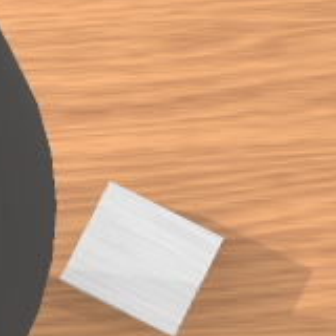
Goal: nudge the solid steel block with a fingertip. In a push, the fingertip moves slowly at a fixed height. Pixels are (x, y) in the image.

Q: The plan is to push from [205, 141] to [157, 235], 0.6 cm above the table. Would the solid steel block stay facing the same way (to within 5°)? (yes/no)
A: yes
